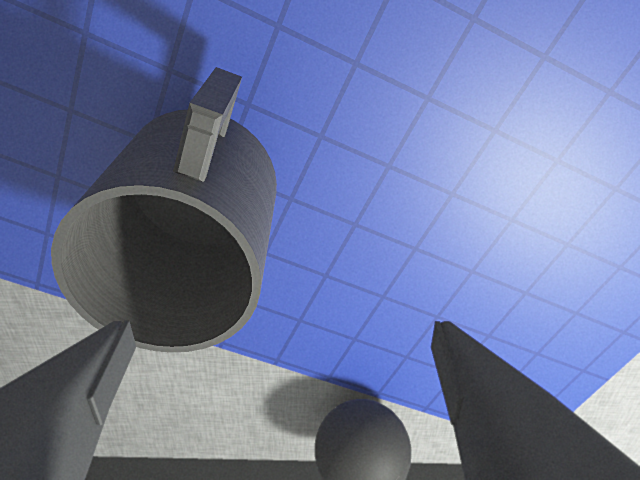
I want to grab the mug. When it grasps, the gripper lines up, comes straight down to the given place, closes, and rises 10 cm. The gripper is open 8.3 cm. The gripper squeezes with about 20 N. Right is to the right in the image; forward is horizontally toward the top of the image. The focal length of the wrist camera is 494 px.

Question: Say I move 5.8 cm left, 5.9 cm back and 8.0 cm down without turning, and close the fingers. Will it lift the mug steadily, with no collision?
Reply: No
